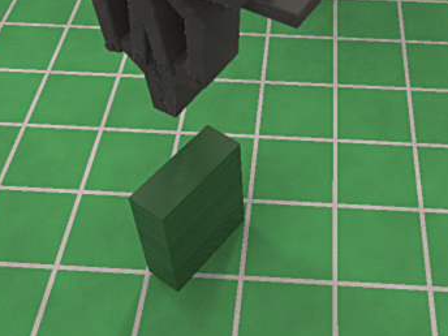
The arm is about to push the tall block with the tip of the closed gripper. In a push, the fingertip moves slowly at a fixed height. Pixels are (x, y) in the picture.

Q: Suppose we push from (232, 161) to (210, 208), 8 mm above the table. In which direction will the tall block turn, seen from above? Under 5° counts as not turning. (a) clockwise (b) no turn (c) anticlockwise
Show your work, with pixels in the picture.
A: In the picture, it goes mostly down.
The center of mass is at (192, 209). Projected to the push's height, it's at (196, 235).
The push's line passes through the center of mass.
Pushing down, through the center of mass, slides it with almost no turn.
Answer: b
